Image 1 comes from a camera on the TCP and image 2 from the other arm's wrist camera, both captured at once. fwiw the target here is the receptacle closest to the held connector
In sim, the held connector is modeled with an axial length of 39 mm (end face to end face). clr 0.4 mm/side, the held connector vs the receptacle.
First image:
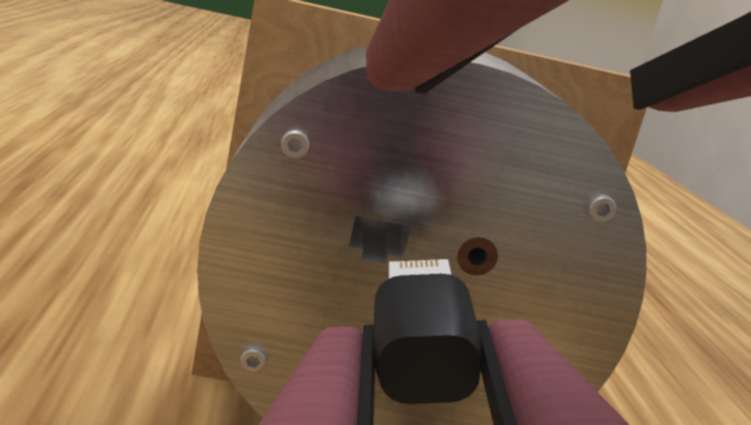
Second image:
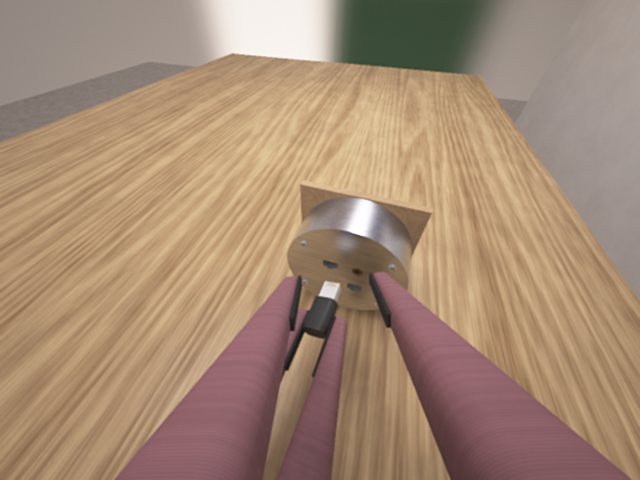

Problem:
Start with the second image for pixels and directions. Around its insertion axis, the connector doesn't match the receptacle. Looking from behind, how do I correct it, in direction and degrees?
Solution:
Clockwise by 15.4°
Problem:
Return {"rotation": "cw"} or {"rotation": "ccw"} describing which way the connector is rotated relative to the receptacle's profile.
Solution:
{"rotation": "ccw"}
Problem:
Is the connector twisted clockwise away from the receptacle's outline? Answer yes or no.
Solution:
No
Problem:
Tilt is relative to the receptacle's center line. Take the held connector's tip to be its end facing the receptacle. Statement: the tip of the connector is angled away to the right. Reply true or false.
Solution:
true
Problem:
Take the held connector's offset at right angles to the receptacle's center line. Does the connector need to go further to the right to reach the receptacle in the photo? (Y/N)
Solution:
N
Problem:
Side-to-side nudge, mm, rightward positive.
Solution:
-7.7 mm
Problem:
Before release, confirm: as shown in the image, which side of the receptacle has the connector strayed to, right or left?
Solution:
Right
